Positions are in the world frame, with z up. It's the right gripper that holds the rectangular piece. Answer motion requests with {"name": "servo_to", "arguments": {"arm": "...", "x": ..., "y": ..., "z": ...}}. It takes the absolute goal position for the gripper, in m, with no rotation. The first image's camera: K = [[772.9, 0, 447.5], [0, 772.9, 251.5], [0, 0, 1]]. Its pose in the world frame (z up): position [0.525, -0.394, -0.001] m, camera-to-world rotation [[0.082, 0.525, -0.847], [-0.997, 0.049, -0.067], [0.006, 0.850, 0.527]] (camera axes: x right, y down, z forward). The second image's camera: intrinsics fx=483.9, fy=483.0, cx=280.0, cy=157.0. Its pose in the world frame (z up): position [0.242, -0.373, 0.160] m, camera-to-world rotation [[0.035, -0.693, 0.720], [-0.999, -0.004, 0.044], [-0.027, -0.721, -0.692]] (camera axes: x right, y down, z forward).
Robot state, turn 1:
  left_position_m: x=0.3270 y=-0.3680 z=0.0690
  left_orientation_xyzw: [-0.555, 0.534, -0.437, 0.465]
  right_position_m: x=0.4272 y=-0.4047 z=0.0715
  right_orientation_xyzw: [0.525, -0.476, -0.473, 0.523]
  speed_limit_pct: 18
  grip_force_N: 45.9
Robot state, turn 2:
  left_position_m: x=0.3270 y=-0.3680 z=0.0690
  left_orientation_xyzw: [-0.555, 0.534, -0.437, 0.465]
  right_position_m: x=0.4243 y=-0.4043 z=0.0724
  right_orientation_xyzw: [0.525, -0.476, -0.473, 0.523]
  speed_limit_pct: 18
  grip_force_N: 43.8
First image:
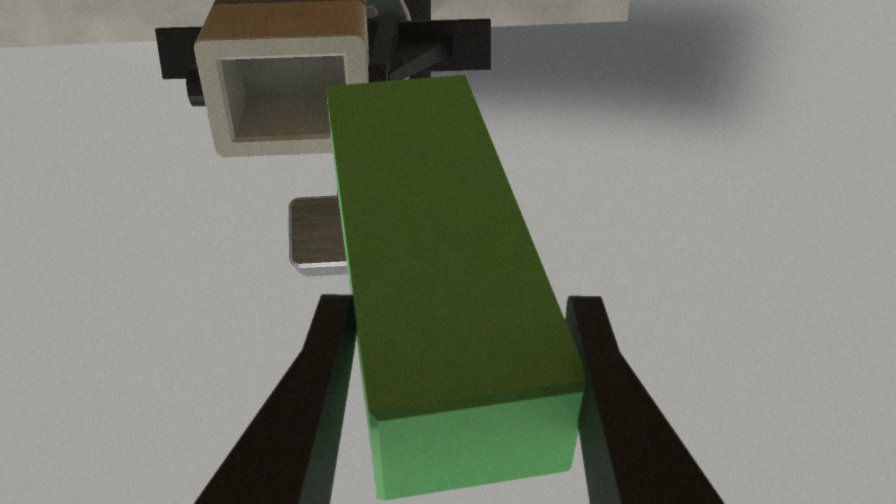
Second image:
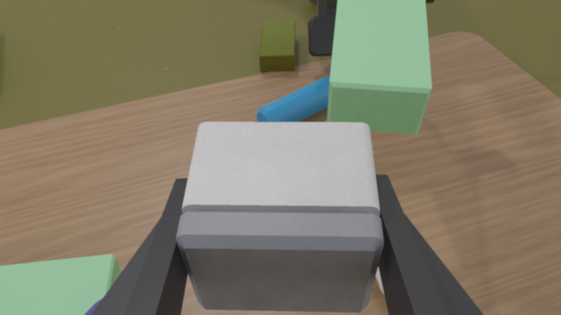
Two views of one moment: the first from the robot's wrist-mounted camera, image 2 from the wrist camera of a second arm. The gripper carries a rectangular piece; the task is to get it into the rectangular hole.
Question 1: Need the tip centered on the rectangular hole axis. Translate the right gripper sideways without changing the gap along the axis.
{"name": "servo_to", "arguments": {"arm": "right", "x": 0.4237, "y": -0.3768, "z": 0.0796}}
